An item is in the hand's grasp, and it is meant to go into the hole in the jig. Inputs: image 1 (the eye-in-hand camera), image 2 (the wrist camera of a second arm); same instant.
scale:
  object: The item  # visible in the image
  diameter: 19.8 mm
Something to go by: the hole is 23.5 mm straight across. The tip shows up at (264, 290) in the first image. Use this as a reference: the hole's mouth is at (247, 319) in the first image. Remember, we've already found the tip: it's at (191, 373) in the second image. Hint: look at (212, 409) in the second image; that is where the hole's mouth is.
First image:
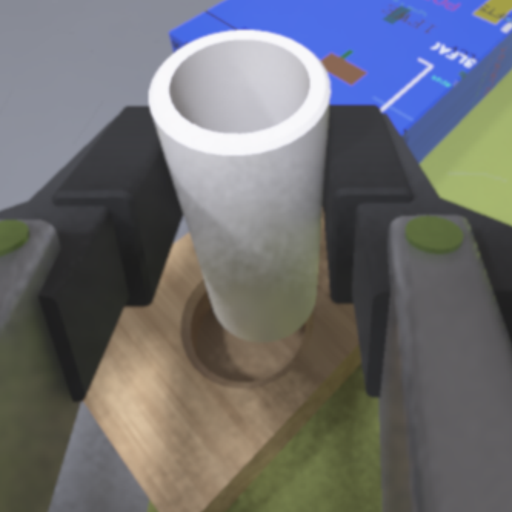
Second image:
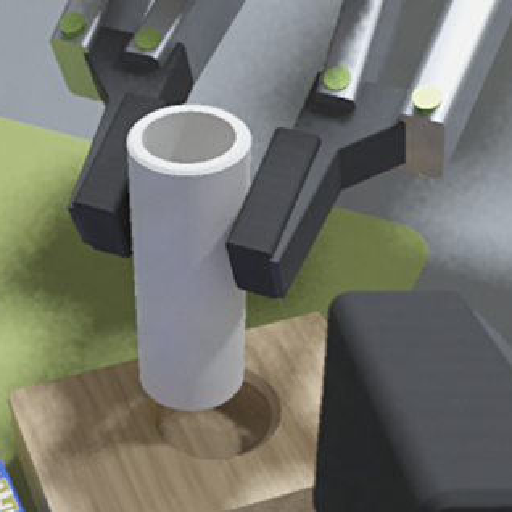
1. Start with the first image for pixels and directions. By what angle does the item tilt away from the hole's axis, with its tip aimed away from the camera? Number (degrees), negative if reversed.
0
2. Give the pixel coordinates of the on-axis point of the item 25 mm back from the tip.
(256, 218)
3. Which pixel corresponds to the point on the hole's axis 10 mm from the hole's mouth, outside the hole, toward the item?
(243, 298)
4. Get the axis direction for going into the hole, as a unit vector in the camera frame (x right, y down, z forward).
[-0.01, 0.63, 0.77]
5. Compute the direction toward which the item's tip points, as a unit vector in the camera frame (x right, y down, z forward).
[-0.02, 0.63, 0.78]
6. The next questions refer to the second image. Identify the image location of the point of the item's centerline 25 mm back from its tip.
(190, 271)
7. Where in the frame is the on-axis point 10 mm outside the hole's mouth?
(213, 372)
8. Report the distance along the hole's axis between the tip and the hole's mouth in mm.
9.7 mm
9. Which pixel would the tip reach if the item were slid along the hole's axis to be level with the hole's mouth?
(191, 409)
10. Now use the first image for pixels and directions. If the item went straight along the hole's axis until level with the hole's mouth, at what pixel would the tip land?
(267, 311)
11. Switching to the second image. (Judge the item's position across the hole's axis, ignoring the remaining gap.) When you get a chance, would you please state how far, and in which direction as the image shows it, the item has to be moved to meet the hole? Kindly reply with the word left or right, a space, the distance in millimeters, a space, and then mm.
right 4.2 mm
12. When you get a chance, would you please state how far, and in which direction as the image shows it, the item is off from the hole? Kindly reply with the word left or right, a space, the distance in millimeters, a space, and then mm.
left 4.2 mm
